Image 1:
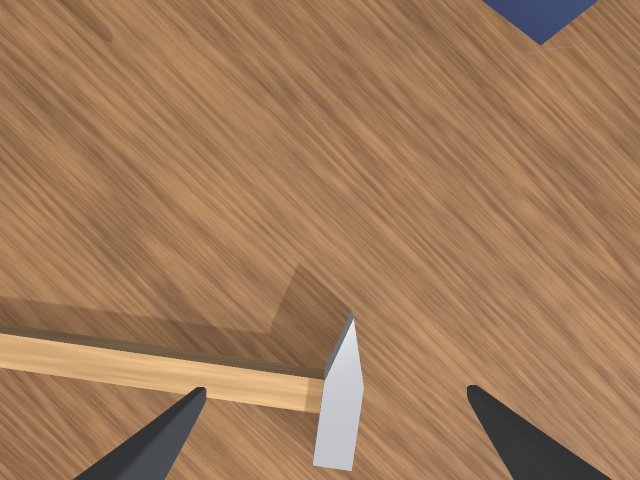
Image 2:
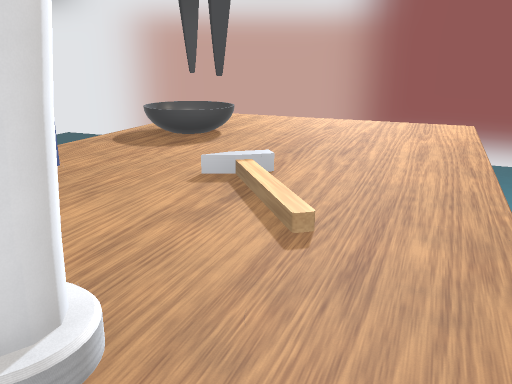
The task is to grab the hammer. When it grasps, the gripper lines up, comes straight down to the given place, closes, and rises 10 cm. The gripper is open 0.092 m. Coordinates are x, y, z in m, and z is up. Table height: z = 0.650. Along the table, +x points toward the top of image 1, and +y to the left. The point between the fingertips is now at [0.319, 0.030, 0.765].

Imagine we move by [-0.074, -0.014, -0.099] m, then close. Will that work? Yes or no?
Yes

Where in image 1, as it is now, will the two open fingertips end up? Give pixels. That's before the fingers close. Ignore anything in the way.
[279, 448] and [437, 448]

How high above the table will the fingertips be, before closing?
0.016 m

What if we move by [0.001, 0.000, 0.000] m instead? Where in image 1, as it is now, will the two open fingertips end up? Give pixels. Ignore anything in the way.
[206, 390] and [467, 388]

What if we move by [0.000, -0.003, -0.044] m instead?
[239, 354] and [443, 352]

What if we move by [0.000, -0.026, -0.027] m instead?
[287, 368] and [512, 366]

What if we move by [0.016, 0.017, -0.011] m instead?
[169, 340] and [413, 337]

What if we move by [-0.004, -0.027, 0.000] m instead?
[282, 406] and [545, 404]

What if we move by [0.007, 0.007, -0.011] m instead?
[195, 362] and [438, 360]

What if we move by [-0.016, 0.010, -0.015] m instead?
[191, 417] and [427, 416]
